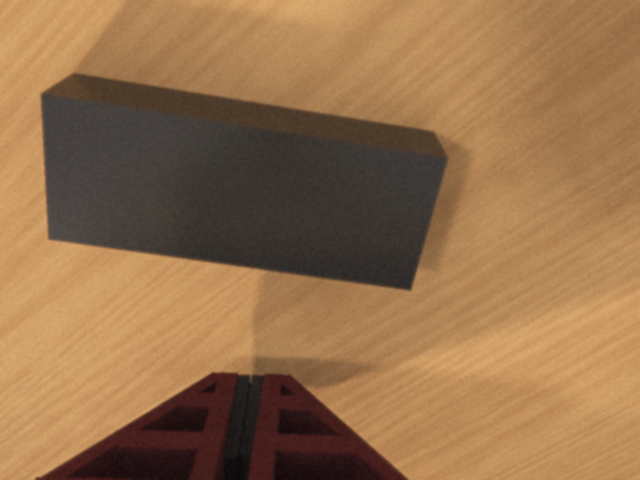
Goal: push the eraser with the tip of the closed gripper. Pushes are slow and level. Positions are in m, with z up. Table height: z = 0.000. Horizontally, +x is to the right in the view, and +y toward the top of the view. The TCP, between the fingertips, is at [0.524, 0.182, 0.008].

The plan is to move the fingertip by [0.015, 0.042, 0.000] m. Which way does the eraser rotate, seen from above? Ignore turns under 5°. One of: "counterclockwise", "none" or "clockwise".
counterclockwise
